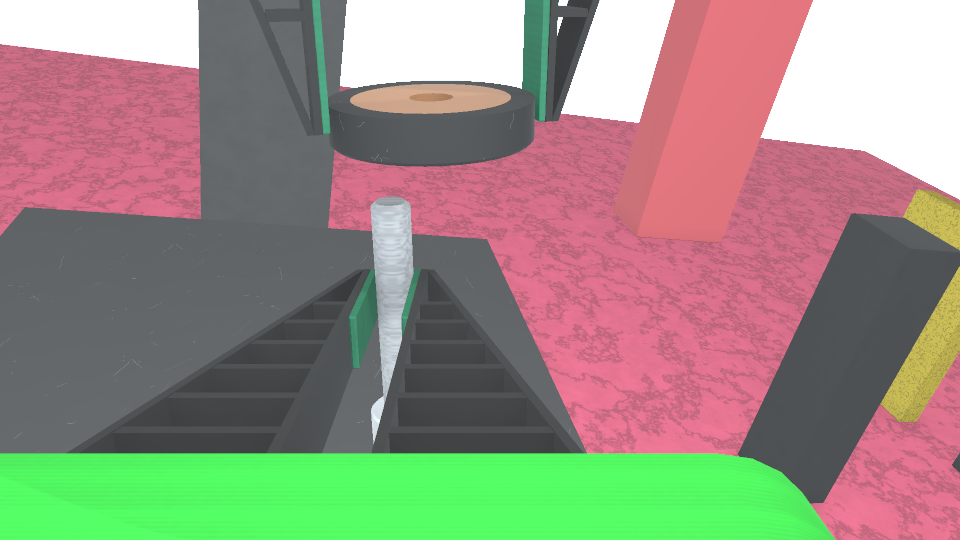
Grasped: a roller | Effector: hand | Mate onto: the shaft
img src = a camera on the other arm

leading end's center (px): (432, 139)
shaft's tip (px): (390, 201)
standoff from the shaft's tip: 14 mm
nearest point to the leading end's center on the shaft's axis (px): (387, 144)
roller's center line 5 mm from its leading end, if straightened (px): (432, 118)
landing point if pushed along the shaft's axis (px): (434, 194)
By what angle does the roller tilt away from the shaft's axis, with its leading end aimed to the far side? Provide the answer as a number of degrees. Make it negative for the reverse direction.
0
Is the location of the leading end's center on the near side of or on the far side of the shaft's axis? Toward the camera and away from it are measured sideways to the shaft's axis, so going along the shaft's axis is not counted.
far side
